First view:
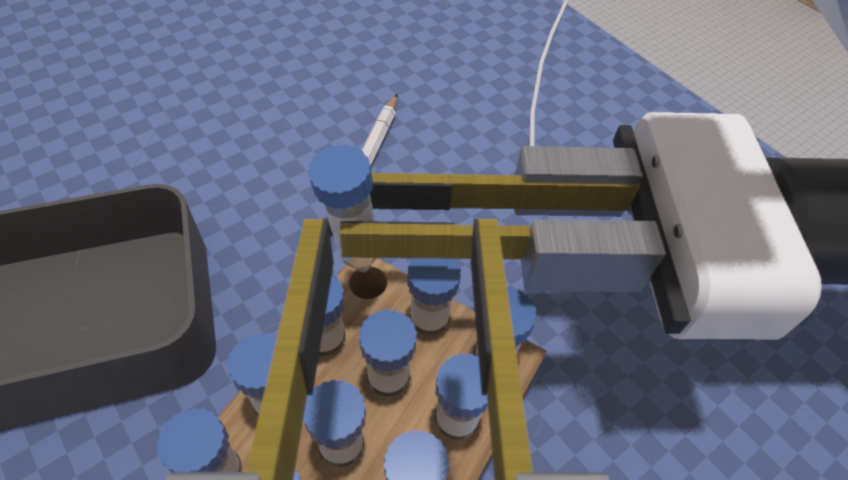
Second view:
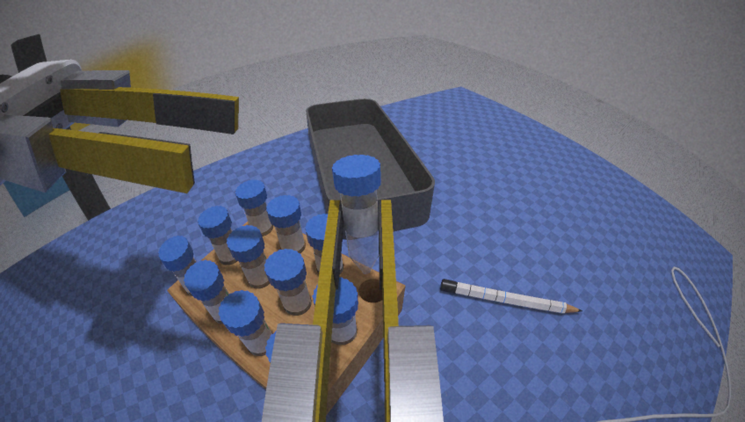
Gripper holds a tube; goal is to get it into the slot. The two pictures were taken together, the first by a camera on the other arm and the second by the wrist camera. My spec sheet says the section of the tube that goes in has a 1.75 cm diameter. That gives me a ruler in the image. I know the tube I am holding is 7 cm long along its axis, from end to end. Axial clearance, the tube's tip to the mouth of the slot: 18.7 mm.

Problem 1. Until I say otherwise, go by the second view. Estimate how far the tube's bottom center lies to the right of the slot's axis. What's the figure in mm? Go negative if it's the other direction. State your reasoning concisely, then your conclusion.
Bottom at (366, 271), slot at (373, 290)
Gap along the axis ≈ 18.7 mm
Pushed straight in, it lands at (366, 289)
Its miss has a component of 6.3 px to the left
Scale that way ≈ 1.58 px/mm
Offset = 6.3 / 1.58 = 4.0 mm
So: -4.0
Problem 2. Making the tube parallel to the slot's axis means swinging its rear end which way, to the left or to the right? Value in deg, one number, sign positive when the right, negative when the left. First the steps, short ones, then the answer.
Bottom at (366, 271)
50 mm back along its center line: (359, 201)
If it were straight, that would be at (364, 207)
The difference has a component of 5.4 px to the left
At about 2.09 px/mm, that's 5.4 / 2.09 = 2.6 mm
Its rear end leans asin(2.6 / 50) = 3° that way, so its bottom points to the right
So: 3
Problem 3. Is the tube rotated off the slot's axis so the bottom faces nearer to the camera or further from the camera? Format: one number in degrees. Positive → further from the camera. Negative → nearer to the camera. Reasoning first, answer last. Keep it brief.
Bottom at (366, 271)
50 mm back along its center line: (359, 201)
If it were straight, that would be at (364, 207)
The difference has a component of 5.8 px further from the camera
At about 1.36 px/mm, that's 5.8 / 1.36 = 4.3 mm
Its rear end leans asin(4.3 / 50) = 5° that way, so its bottom points nearer to the camera
So: -5
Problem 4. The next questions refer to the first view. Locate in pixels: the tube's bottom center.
(363, 268)
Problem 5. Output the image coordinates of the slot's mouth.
(368, 282)
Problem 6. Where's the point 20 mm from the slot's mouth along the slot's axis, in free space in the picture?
(366, 258)
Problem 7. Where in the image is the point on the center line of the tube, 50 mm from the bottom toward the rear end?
(347, 201)
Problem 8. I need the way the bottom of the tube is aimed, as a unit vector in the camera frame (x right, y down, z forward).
[0.04, 0.54, 0.84]
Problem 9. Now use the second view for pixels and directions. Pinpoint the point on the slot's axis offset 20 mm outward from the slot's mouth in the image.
(373, 271)
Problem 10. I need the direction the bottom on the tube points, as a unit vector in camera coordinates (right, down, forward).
[0.05, 0.80, 0.60]
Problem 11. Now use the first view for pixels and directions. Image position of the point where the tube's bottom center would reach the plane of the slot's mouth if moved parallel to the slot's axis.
(365, 289)
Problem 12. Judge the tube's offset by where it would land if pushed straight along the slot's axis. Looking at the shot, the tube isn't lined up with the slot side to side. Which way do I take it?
Right
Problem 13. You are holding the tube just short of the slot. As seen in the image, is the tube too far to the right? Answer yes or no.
No
